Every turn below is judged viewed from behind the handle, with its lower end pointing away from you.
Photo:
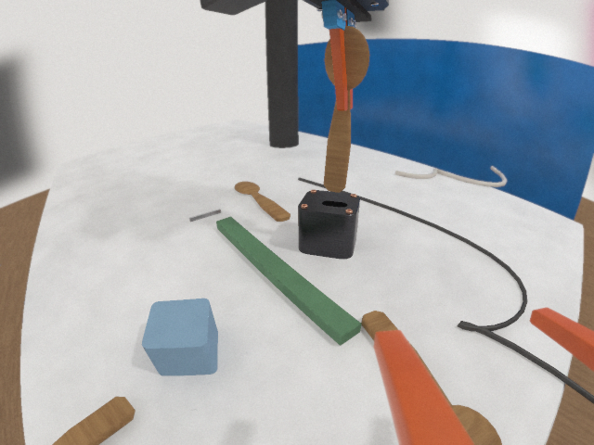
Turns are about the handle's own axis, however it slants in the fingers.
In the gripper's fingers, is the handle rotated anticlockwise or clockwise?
anticlockwise
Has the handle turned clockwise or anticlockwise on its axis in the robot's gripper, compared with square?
anticlockwise
